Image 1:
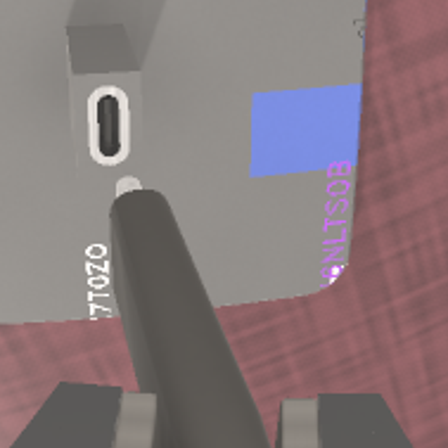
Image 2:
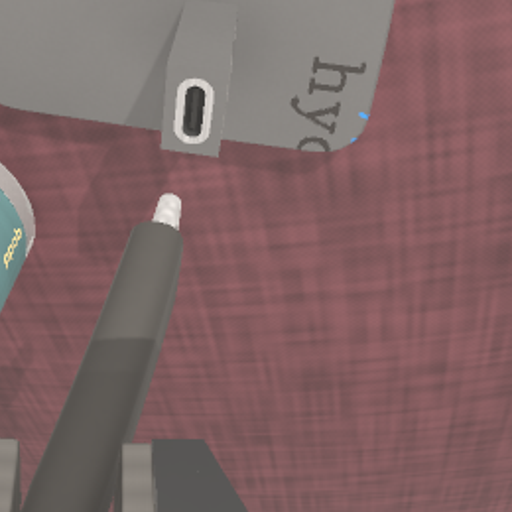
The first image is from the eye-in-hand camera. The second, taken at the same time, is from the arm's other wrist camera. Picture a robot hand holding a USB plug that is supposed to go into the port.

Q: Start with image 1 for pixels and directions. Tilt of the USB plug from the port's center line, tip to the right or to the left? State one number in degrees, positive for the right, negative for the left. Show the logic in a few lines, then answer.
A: Tip at [128, 211]
30 mm back along its center line: [193, 407]
If it were straight, that would be at [178, 409]
The difference has a component of 15.2 px to the right
At about 14.35 px/mm, that's 15.2 / 14.35 = 1.1 mm
Its tail end leans asin(1.1 / 30) = 2° that way, so its tip points to the left
Answer: -2
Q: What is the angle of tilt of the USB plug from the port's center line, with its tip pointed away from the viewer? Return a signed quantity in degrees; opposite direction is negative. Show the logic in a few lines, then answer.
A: If it were straight, the USB plug would be seen about 29° from end-on
It's seen about 30° from end-on
Its tail end leans 30 - 29 = 1° away from the viewer, so its tip points toward the viewer
Answer: -1
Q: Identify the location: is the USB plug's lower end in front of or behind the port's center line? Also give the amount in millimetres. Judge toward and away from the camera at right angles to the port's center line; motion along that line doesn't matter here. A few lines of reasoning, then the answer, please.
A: Image 1: tip at [128, 211], port at [108, 126]
Image 2: tip at [168, 220], port at [193, 112]
Let g be the gap along the axis, d the offset away from image 1's camera, and s the offset to the right in image 1
s ≈ 0.0 mm
In image 1 it looks 8.9 mm out along the axis: 0.4 g + 0.92 d = 8.9
In image 2 it looks 12.5 mm out along the axis: 0.55 g - 0.8 d + 0.22 s = 12.5
Solving: g = 22.5 mm, d = -0.1 mm
Answer: In front, 0.1 mm
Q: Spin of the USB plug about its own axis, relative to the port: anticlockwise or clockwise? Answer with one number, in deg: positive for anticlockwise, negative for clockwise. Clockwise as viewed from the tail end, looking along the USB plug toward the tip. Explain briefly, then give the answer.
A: Across its tip, its midline runs from [116, 212] to [141, 210]
Matched to the port, that would run from [116, 212] to [141, 210]
So it's rolled about 0°
Answer: 0
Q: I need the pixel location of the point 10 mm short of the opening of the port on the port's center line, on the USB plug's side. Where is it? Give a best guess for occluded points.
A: [116, 159]
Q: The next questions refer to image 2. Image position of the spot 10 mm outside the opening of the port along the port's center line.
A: [184, 154]
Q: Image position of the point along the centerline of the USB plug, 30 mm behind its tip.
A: [91, 448]
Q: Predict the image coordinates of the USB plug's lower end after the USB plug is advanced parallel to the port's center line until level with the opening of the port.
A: [194, 112]
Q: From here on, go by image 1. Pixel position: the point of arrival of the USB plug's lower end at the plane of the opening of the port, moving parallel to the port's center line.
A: [108, 126]
